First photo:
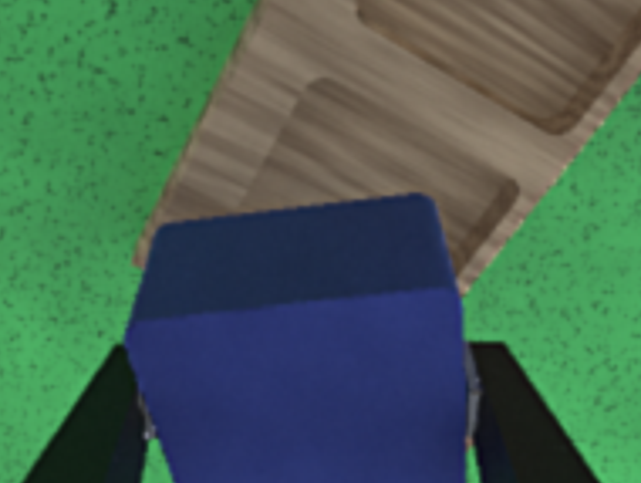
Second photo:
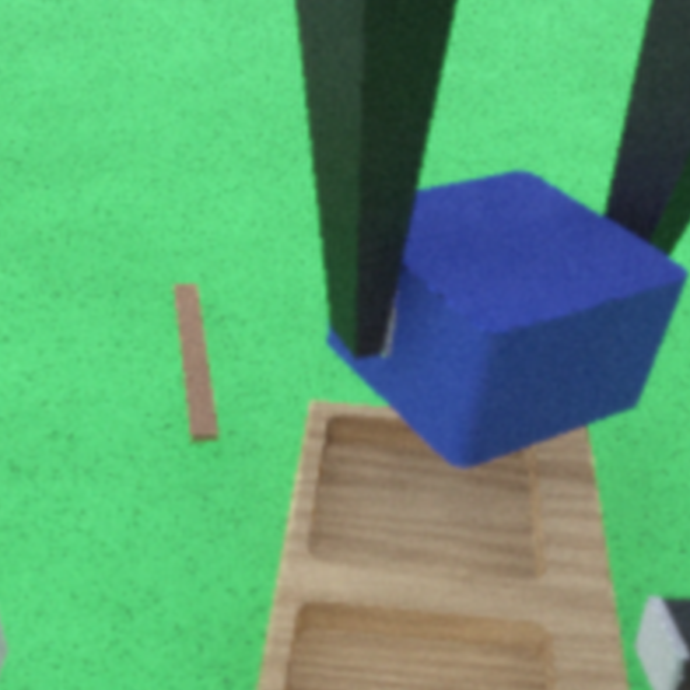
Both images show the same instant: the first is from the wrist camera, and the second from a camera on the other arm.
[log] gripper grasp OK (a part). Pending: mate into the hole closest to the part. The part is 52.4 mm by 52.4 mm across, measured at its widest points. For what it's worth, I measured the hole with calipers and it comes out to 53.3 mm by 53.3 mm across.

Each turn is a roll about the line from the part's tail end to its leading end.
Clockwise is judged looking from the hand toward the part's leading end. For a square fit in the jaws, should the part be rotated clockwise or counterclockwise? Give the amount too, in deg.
8° clockwise

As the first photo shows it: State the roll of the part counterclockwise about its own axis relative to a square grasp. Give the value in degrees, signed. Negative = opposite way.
+8
